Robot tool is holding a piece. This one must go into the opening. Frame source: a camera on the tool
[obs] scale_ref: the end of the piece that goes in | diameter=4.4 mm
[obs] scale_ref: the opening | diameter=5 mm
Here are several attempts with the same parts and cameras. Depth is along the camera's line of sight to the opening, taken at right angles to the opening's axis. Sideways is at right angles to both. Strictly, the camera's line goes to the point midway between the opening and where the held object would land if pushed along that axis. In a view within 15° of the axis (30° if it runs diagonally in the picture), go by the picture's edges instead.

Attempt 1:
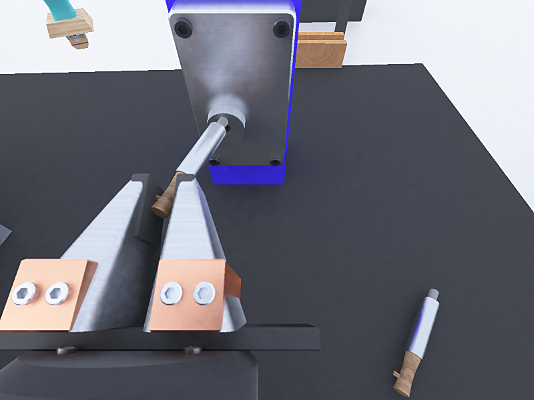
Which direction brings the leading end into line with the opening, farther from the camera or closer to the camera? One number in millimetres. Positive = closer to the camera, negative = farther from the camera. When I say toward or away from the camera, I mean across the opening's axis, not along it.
-5.8
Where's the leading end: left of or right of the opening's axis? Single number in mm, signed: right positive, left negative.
-1.2
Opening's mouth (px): (225, 128)
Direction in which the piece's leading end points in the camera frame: [0.34, -0.76, 0.55]

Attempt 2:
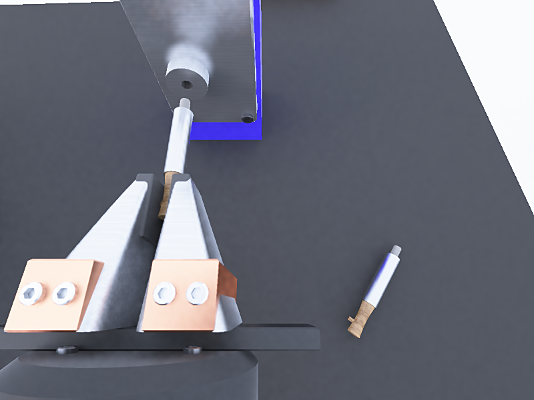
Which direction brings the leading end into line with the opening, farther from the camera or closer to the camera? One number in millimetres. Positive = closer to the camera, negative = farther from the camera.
1.4
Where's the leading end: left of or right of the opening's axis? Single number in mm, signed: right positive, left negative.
0.4
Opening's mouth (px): (186, 85)
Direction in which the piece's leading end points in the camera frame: [0.00, -0.92, 0.39]

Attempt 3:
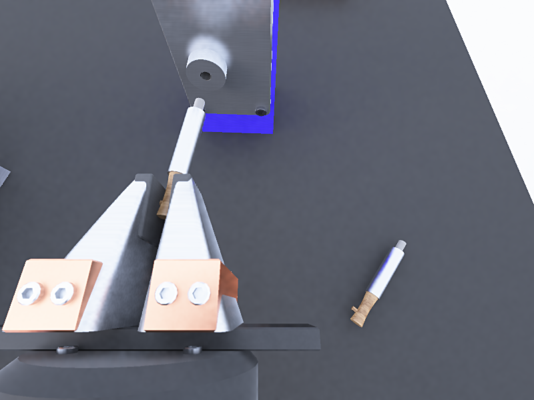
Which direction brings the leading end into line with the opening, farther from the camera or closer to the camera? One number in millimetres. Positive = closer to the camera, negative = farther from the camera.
-1.6
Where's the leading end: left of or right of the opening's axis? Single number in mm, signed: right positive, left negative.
-0.6
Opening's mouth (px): (205, 76)
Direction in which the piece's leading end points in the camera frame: [0.14, -0.92, 0.37]

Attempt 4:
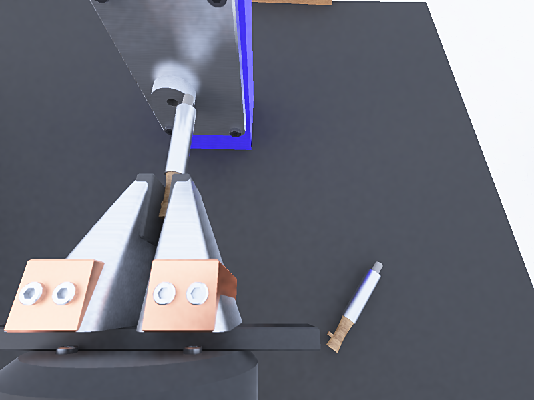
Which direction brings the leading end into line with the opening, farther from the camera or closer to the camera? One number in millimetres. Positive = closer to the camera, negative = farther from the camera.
-7.4
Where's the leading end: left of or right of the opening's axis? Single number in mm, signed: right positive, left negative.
6.3
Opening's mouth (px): (172, 102)
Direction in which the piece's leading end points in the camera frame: [0.05, -0.94, 0.33]

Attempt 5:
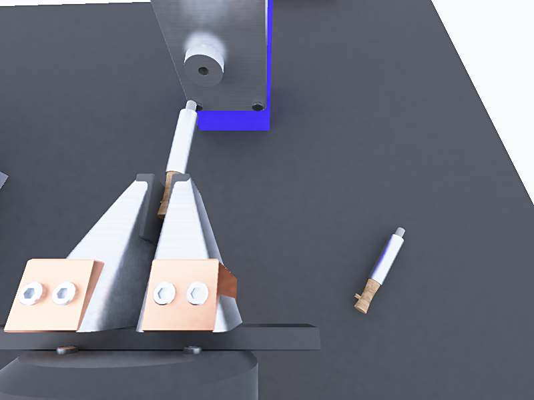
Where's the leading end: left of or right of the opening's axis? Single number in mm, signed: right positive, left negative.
-3.3
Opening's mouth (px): (203, 71)
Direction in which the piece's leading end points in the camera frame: [0.05, -0.91, 0.42]

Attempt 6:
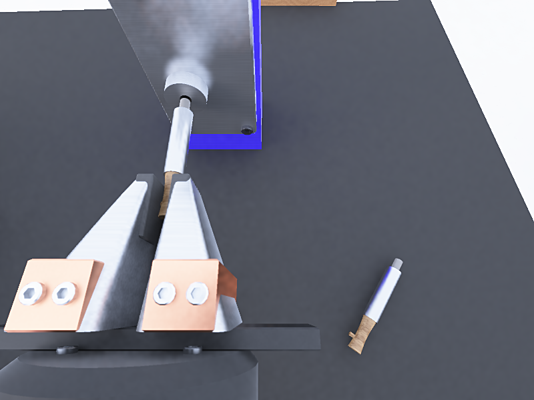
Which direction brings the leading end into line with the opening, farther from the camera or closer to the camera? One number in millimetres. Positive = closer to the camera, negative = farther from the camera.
0.0
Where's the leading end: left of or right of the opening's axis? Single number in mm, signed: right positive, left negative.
0.0
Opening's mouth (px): (185, 99)
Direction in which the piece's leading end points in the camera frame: [0.00, -0.92, 0.39]

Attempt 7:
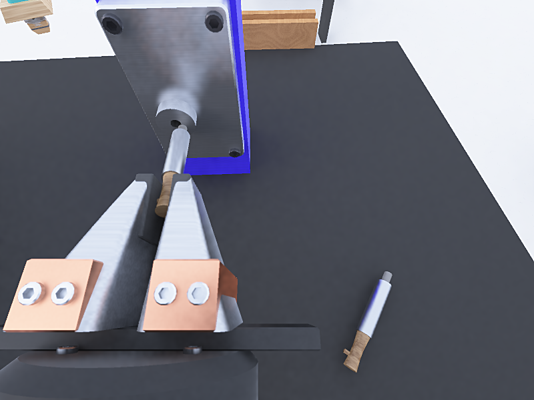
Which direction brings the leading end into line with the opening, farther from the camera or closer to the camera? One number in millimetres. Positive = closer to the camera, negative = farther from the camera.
1.1
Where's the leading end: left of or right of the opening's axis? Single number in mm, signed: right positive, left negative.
3.5
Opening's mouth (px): (175, 123)
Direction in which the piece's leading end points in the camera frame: [-0.10, -0.71, 0.69]

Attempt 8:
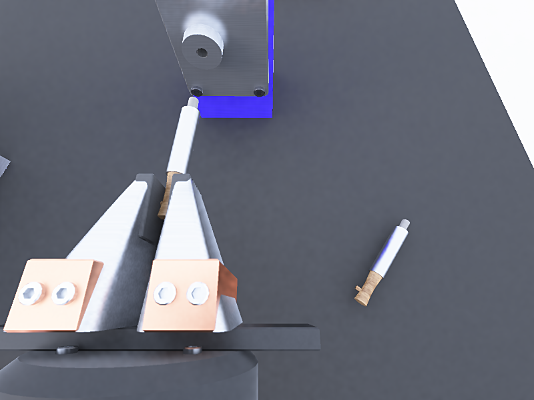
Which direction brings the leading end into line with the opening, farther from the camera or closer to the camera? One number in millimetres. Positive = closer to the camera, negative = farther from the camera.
3.7
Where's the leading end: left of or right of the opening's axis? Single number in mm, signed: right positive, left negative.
-0.2
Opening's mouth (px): (202, 53)
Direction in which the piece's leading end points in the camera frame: [0.08, -0.93, 0.37]
